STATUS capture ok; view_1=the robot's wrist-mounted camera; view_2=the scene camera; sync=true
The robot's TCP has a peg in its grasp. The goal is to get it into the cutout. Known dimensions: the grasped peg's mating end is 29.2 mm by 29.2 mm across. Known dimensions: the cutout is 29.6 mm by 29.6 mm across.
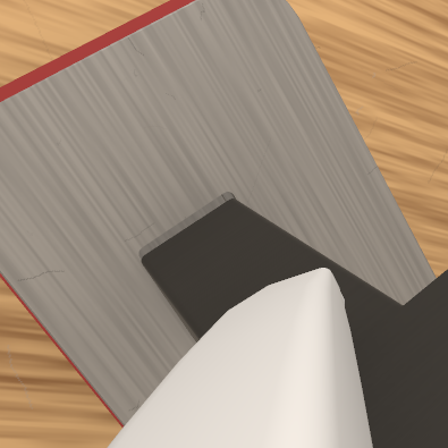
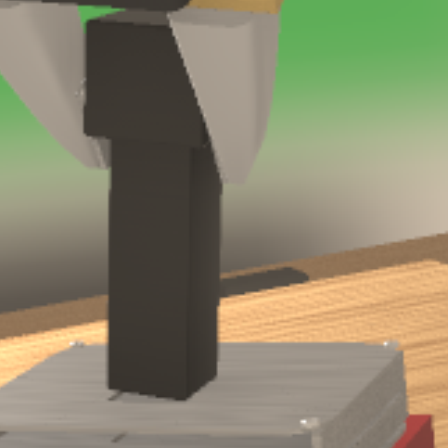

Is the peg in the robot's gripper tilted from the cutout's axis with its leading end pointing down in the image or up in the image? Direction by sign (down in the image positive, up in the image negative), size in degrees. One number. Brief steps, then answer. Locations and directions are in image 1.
Leading end at [213, 267]
50 mm back along its center line: [292, 343]
If it were straight, that would be at [280, 317]
The difference has a component of 29.4 px down in the image
At about 4.74 px/mm, that's 29.4 / 4.74 = 6.2 mm
Its rear end leans asin(6.2 / 50) = 7° that way, so its leading end points up in the image
Answer: -7
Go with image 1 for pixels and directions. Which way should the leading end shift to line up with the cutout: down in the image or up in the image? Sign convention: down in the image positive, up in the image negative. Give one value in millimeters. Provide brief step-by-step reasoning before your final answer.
Leading end at [213, 267], cutout at [213, 262]
Gap along the axis ≈ 2.2 mm
Pushed straight in, it lands at [211, 265]
Its miss has a component of 3.0 px down in the image
Scale that way ≈ 3.55 px/mm
Offset = 3.0 / 3.55 = 0.8 mm
Answer: -0.8
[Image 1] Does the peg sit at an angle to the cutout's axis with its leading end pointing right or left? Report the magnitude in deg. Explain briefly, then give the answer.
Leading end at [213, 267]
50 mm back along its center line: [292, 343]
If it were straight, that would be at [280, 317]
The difference has a component of 13.3 px right
At about 4.61 px/mm, that's 13.3 / 4.61 = 2.9 mm
Its rear end leans asin(2.9 / 50) = 3° that way, so its leading end points left
Answer: 3° left
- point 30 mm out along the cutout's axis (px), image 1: [247, 287]
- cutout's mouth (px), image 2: [163, 388]
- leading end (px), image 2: [162, 383]
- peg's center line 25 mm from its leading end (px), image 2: [163, 311]
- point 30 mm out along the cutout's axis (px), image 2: [153, 302]
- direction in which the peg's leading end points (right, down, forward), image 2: [-0.03, 0.98, 0.20]
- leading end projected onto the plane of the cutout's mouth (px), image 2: [163, 389]
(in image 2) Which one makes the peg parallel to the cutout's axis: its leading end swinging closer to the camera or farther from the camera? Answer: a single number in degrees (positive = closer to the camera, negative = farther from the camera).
4
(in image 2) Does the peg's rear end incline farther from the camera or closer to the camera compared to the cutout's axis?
closer
